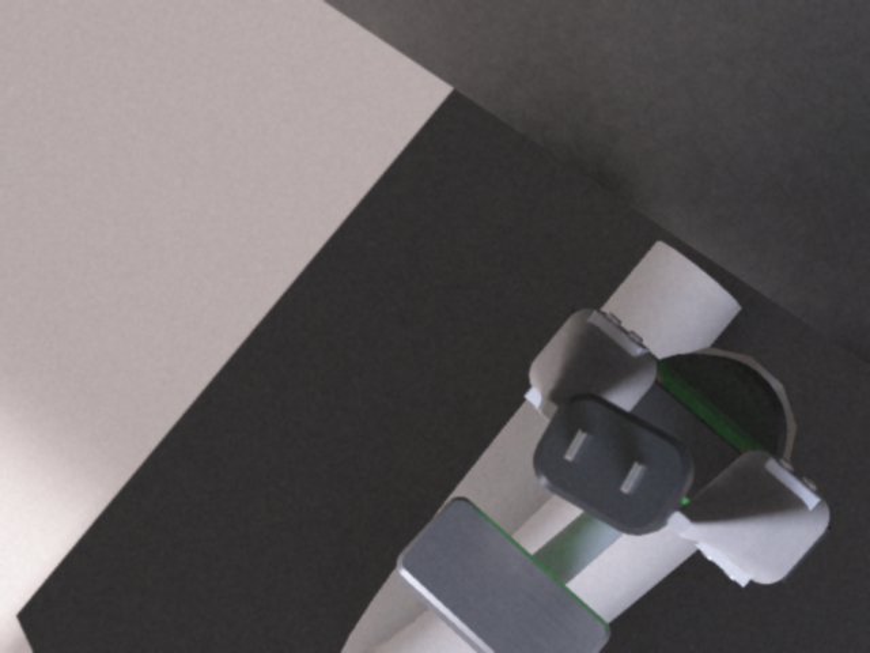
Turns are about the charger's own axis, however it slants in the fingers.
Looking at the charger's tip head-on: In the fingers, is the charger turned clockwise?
No
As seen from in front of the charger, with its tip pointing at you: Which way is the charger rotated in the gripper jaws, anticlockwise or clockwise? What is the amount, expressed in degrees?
Anticlockwise, 11°
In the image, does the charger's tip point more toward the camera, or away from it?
Toward
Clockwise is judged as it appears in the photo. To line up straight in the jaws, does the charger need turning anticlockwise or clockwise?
Clockwise
